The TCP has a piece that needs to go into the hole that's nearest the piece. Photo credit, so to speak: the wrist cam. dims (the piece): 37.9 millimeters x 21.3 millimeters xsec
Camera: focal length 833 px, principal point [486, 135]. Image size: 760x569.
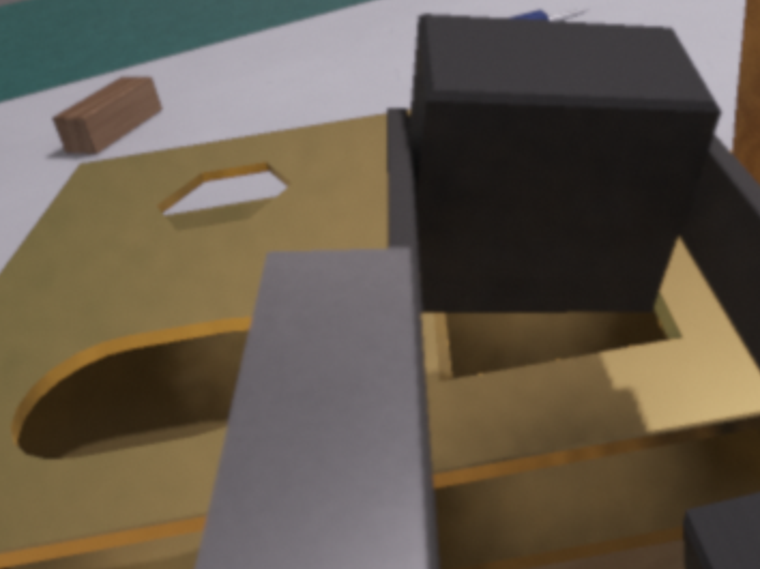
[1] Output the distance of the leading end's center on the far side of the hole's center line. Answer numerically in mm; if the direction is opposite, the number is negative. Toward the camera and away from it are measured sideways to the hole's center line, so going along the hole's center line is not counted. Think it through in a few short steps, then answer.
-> Leading end at [520, 266], hole at [549, 312]
Gap along the axis ≈ 21.8 mm
Pushed straight in, it lands at [535, 370]
Its miss has a component of 55.8 px to the near side
Scale that way ≈ 3.67 px/mm
Offset = 55.8 / 3.67 = 15.2 mm
Final answer: -15.2

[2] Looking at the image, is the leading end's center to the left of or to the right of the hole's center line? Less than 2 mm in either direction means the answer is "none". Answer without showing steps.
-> Left

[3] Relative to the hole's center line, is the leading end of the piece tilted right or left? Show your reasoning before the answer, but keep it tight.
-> Leading end at [520, 266]
30 mm back along its center line: [552, 114]
If it were straight, that would be at [497, 96]
The difference has a component of 51.4 px right
At about 7.01 px/mm, that's 51.4 / 7.01 = 7.3 mm
Its back end leans asin(7.3 / 30) = 14° that way, so its leading end points left
Final answer: Left

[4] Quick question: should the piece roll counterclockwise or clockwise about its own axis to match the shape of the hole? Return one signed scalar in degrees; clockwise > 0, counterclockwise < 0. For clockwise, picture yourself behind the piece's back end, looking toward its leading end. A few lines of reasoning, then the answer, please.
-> Across its leading end, its midline runs from [408, 265] to [628, 267]
Matched to the hole, that would run from [408, 265] to [628, 267]
So it's rolled about 0°
Final answer: 0

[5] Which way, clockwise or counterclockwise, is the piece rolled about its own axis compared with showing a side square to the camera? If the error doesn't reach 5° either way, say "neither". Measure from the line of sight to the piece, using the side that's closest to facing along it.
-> Counterclockwise

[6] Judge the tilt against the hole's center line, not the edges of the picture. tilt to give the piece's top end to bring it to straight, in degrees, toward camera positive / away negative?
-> -10°

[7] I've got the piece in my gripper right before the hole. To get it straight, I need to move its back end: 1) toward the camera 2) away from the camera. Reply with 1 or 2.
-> 2

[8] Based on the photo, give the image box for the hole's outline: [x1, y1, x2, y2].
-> [442, 261, 669, 371]

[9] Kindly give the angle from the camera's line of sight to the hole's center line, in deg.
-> 52°

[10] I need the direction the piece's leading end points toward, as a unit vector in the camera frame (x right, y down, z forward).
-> [-0.12, 0.80, 0.58]

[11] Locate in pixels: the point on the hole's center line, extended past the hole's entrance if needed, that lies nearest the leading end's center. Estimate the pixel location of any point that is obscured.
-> [536, 214]
